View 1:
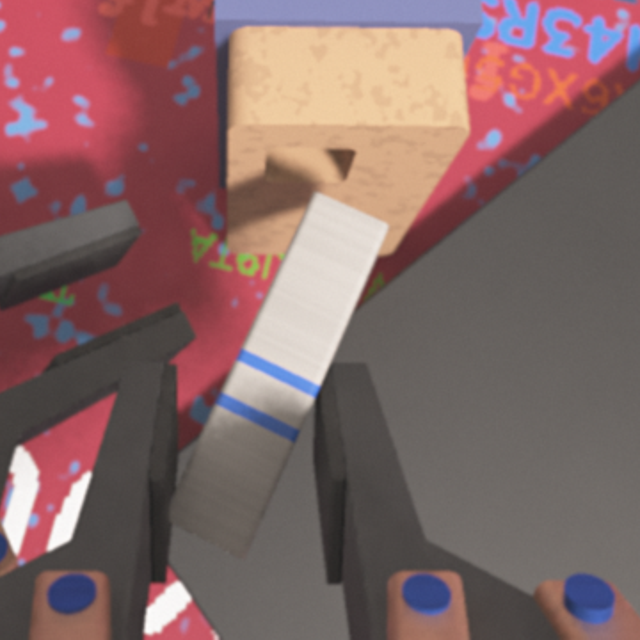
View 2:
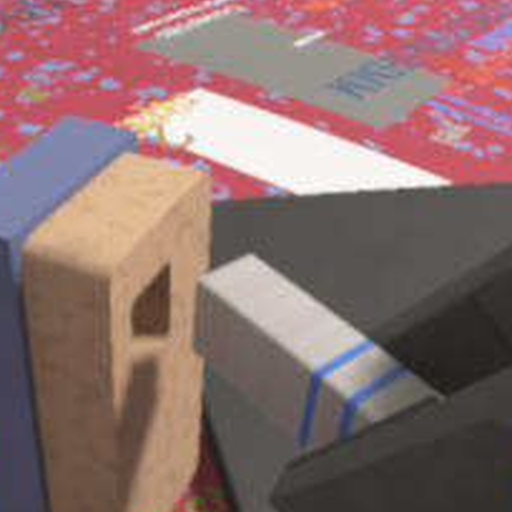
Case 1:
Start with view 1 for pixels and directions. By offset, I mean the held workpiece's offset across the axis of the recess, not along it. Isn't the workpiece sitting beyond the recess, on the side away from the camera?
No
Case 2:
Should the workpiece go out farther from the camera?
Yes
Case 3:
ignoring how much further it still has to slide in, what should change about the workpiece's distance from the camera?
make it farther
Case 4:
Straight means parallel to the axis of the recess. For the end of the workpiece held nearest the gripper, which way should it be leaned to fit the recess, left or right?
right
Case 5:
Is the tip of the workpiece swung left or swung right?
It's swung right.
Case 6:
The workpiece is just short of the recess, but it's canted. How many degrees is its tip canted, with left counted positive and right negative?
-25.1°
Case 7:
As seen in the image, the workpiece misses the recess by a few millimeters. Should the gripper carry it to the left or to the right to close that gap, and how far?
To the left, 5 mm
